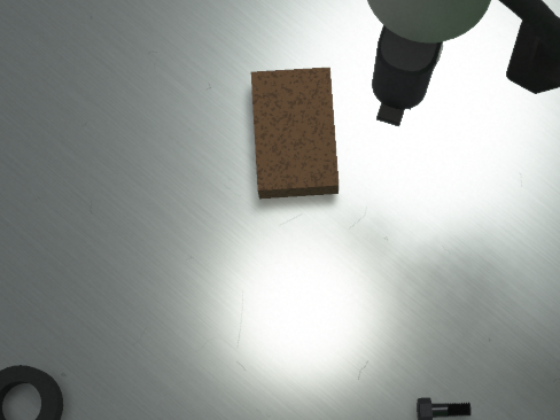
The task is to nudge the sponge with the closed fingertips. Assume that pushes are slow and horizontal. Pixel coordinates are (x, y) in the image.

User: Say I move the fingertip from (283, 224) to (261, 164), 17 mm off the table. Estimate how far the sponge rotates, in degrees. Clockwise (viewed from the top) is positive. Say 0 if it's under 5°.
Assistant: 22
